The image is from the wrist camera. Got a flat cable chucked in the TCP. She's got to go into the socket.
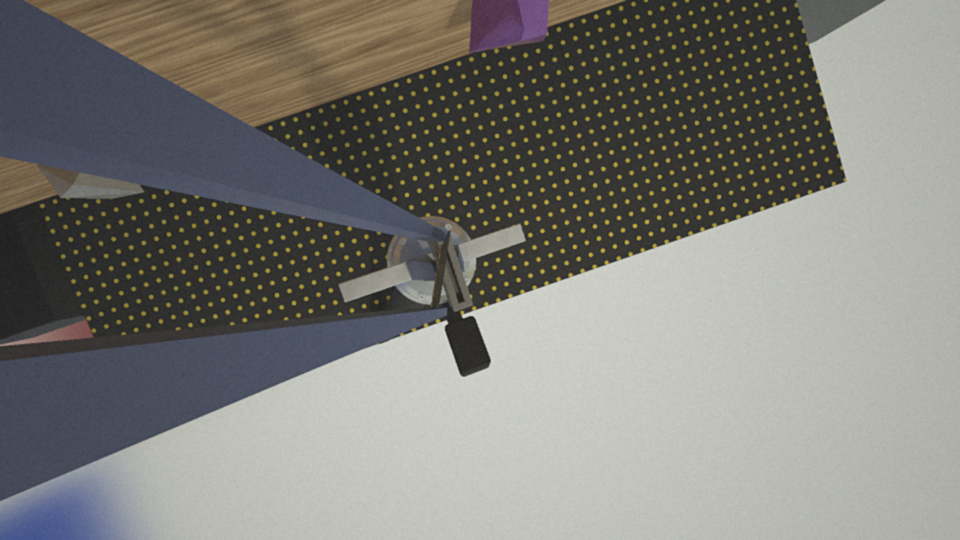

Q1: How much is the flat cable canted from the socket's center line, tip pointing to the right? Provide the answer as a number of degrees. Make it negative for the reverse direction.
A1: -1
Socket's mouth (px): (451, 272)
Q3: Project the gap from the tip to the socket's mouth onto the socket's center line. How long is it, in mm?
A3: Unclear when looking along the axis: about 0 to 4 mm. A side view would help.
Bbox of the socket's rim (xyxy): [438, 242, 464, 302]
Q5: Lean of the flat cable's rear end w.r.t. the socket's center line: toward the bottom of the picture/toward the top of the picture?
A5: Up
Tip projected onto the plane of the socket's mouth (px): (436, 279)
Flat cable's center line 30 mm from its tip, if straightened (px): (440, 286)
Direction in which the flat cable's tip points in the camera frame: [-0.16, 0.12, 0.98]
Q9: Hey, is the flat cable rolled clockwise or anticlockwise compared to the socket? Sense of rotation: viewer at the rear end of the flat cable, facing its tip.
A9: Clockwise
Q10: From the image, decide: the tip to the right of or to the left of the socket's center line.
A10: Left
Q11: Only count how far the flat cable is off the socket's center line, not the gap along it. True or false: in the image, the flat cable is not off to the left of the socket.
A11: False
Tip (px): (436, 279)
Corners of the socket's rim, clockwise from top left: (438, 244), (444, 242), (464, 300), (458, 302)
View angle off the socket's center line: 6 deg
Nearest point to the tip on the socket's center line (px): (452, 273)
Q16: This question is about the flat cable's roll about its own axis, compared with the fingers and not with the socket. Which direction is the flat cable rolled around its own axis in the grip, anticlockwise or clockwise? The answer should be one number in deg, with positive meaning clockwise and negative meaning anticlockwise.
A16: 8
